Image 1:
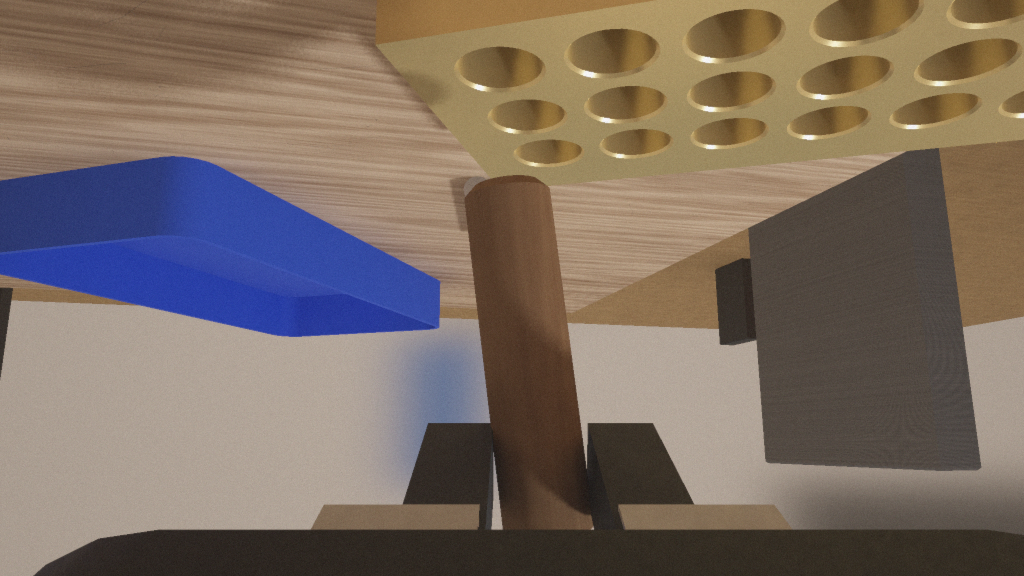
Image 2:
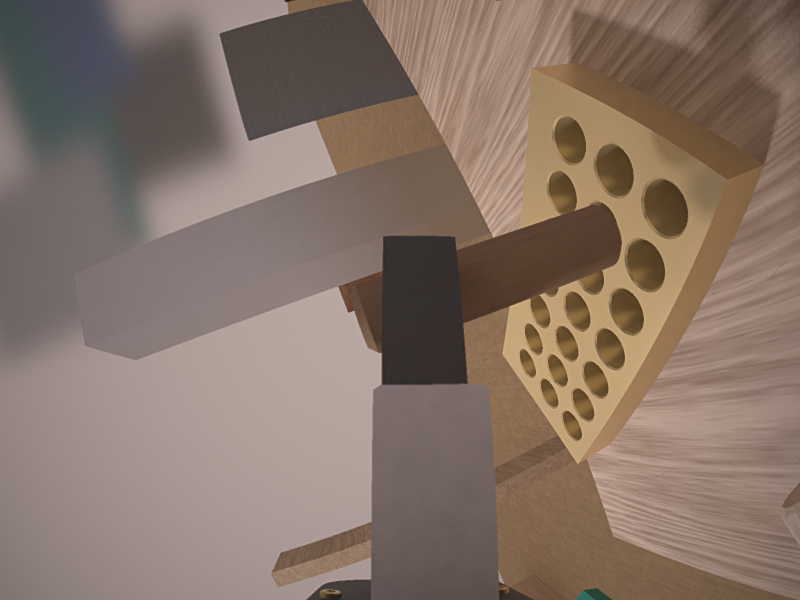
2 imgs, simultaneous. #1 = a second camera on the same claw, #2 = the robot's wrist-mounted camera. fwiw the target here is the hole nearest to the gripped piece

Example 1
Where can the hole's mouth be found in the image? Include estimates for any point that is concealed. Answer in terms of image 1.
(500, 71)
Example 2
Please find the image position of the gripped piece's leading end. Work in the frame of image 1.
(505, 185)
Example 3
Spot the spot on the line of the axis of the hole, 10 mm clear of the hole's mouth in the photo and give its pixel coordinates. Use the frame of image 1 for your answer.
(500, 116)
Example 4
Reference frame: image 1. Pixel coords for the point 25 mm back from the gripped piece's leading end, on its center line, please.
(521, 310)
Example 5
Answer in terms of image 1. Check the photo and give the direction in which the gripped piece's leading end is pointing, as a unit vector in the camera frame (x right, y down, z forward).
[-0.12, -0.98, 0.13]
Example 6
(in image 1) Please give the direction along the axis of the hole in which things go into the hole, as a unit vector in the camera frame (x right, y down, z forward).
[-0.01, -0.98, 0.21]
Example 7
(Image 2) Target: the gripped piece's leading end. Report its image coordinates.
(607, 233)
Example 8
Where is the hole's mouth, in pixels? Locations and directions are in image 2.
(663, 208)
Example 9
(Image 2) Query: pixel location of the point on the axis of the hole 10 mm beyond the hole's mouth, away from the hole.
(643, 216)
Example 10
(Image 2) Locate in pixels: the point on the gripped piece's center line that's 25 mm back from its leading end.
(526, 262)
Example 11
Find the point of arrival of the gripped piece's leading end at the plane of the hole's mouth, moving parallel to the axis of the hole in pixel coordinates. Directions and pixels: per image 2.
(662, 211)
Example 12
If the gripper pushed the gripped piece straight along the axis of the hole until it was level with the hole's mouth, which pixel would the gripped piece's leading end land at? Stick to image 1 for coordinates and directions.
(505, 70)
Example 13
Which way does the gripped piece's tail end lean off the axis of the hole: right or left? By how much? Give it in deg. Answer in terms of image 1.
7° right
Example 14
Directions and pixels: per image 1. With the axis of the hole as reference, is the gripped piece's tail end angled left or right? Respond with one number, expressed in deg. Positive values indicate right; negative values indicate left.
7
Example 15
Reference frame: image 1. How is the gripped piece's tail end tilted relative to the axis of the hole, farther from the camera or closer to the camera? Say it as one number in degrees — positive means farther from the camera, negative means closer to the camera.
4
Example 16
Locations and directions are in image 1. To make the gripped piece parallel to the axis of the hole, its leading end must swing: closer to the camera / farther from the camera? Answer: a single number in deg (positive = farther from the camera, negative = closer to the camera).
4
